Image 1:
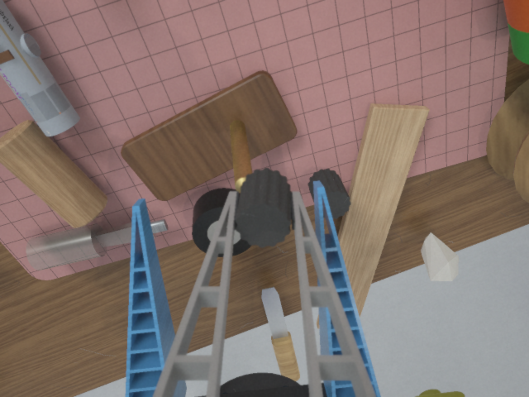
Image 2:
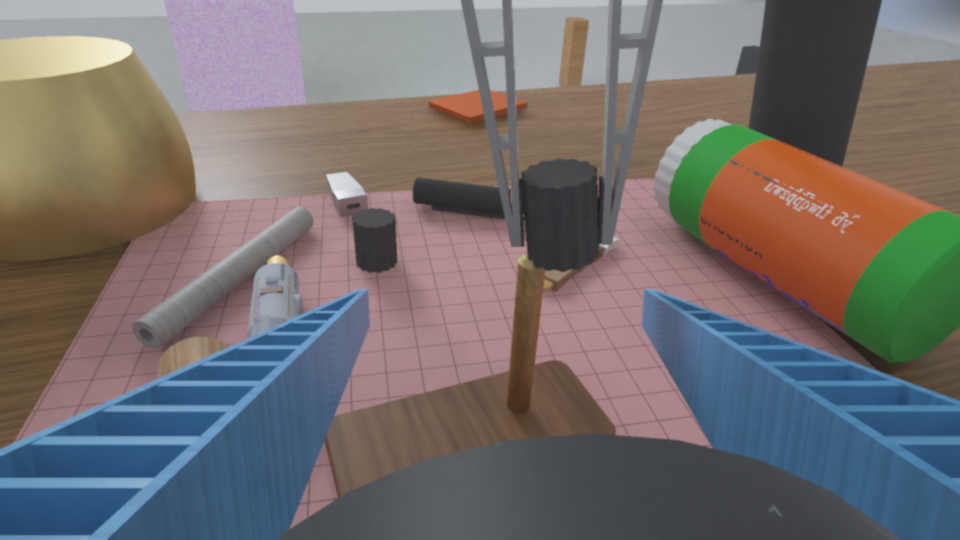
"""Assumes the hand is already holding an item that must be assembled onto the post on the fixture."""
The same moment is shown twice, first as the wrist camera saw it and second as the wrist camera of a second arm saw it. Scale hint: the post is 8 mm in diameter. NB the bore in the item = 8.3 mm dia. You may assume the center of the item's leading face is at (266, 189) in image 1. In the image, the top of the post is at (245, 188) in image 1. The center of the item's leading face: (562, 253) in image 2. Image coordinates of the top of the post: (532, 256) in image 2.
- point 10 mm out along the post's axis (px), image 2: (535, 224)
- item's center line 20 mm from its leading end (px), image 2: (559, 187)
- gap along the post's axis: 1.6 mm
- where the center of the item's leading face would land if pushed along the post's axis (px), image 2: (562, 258)
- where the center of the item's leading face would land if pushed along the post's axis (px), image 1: (265, 187)

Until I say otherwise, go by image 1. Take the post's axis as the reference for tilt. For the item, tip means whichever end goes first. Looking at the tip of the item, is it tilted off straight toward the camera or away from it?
Away

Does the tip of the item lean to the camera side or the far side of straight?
It leans to the far side, by 2°.

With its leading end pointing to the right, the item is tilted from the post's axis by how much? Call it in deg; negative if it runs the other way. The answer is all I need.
+9
